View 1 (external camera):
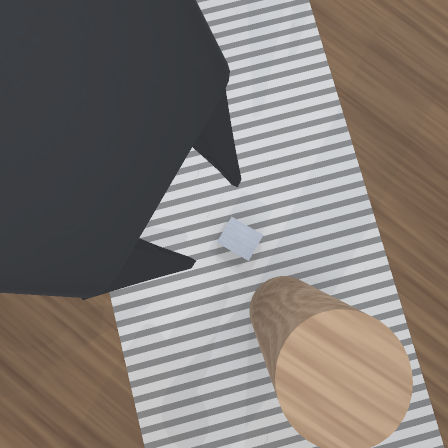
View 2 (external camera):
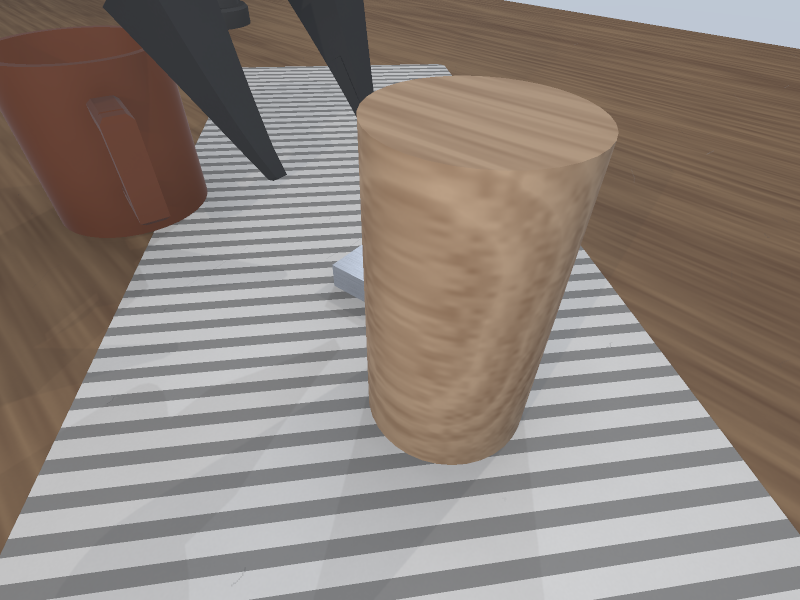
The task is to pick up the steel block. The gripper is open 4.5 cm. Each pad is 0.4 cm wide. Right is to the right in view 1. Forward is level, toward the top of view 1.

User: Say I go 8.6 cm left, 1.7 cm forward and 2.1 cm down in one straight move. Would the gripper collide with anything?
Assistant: Yes.
